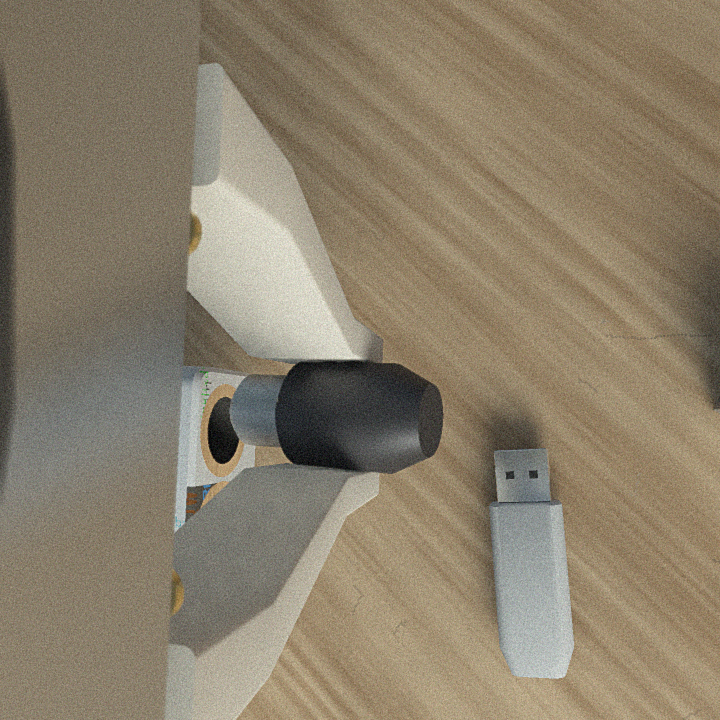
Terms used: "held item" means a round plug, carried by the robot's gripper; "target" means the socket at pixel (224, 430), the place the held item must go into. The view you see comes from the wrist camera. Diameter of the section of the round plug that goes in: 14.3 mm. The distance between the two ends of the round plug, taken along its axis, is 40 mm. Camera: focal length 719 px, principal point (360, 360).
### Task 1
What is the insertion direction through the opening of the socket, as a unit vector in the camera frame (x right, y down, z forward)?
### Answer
[-0.95, -0.01, 0.32]
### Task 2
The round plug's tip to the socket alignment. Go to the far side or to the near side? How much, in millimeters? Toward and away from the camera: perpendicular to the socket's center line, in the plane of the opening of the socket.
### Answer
10.9 mm to the far side
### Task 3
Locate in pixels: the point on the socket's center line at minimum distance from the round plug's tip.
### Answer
(266, 432)
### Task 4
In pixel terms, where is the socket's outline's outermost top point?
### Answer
(226, 396)
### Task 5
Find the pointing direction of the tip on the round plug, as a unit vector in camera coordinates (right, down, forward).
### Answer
[-0.90, -0.02, 0.43]
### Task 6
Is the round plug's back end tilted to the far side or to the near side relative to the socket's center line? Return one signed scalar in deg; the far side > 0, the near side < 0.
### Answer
-7
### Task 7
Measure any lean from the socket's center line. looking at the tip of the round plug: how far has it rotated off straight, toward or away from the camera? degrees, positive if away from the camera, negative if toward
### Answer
+7°
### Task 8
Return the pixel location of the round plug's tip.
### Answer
(244, 408)
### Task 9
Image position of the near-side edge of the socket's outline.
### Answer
(207, 430)
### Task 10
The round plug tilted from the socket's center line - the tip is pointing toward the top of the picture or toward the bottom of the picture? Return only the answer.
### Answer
Up
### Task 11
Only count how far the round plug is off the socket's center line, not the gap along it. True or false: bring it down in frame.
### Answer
True
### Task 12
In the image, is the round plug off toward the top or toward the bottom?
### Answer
Top
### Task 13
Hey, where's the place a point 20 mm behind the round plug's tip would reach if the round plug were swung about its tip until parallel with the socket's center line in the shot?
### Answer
(336, 411)
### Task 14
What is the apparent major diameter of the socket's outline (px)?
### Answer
67
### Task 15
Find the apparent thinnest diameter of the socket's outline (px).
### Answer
33
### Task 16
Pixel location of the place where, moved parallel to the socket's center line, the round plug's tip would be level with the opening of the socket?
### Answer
(200, 407)
